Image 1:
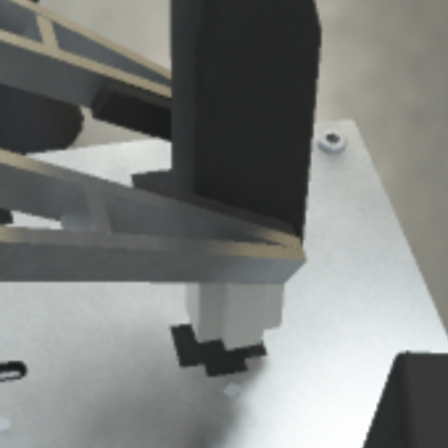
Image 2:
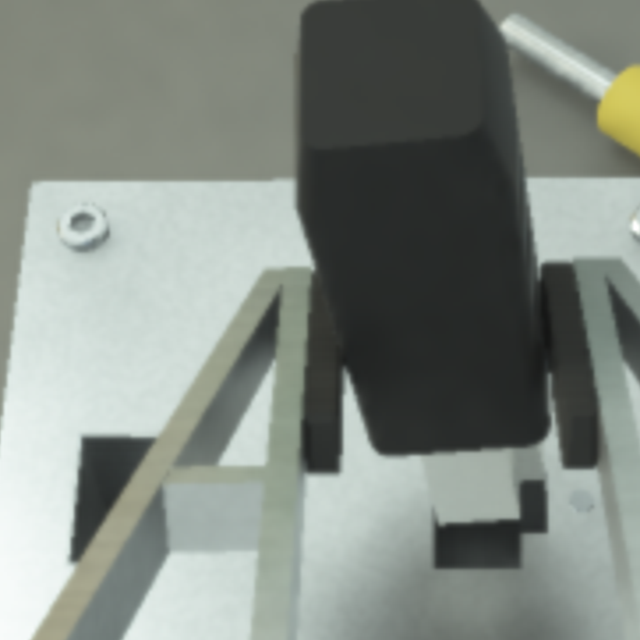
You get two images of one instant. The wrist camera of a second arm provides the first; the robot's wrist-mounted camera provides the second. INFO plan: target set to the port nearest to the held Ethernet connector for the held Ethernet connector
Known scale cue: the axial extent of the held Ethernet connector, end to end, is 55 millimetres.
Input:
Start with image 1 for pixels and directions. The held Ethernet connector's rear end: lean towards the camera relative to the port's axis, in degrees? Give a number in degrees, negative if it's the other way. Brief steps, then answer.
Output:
If it were straight, the held Ethernet connector would be seen about 39° from end-on
It's seen about 43° from end-on
Its rear end leans 43 - 39 = 4° farther from the camera, so its tip points closer to the camera
Answer: -4
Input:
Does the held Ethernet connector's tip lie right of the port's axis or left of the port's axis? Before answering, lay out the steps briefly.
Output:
Tip at (233, 318), port at (218, 340)
Gap along the axis ≈ 4.5 mm
Pushed straight in, it lands at (230, 338)
Its miss has a component of 11.6 px right
Scale that way ≈ 7.19 px/mm
Offset = 11.6 / 7.19 = 1.6 mm
Answer: right
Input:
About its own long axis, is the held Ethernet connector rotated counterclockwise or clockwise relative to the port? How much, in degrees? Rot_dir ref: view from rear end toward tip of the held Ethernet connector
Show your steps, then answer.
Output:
Across its tip, its midline runs from (191, 326) to (273, 311)
Matched to the port, that would run from (191, 325) to (274, 312)
So it's rolled about 2° counterclockwise
Answer: counterclockwise, 2°
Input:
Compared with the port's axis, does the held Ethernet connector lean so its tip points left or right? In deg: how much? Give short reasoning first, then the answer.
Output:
Tip at (233, 318)
30 mm back along its center line: (239, 146)
If it were straight, that would be at (254, 161)
The difference has a component of 16.6 px left
At about 8.49 px/mm, that's 16.6 / 8.49 = 2.0 mm
Its rear end leans asin(2.0 / 30) = 4° that way, so its tip points right
Answer: right, 4°
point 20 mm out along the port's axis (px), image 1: (230, 244)
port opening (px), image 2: (476, 501)
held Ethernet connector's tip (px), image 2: (476, 457)
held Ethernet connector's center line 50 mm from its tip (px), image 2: (399, 113)
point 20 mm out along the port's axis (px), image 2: (477, 382)
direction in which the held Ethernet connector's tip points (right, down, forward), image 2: [0.17, 0.49, 0.86]
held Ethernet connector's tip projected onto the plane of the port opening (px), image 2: (476, 482)
